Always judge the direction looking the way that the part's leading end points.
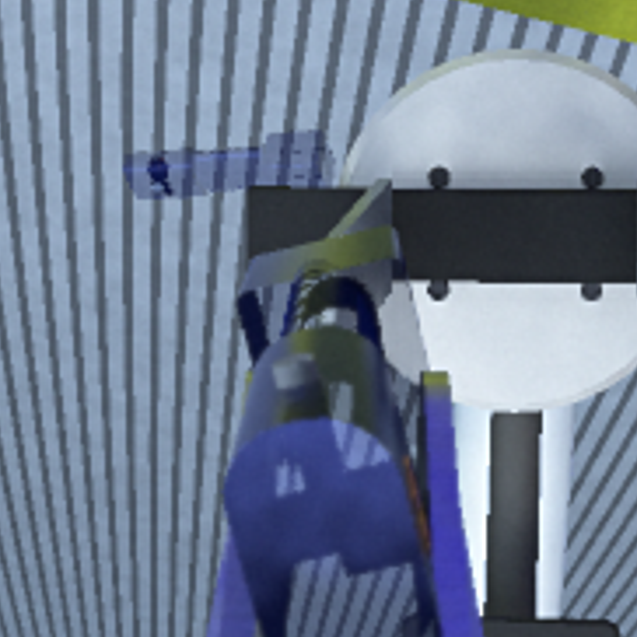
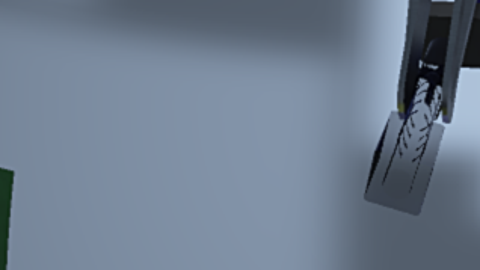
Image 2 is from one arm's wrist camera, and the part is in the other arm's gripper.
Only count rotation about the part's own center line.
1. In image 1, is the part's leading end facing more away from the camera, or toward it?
Away
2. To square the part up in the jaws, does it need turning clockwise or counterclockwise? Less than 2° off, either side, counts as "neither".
Clockwise
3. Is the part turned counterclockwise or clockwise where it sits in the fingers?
Counterclockwise
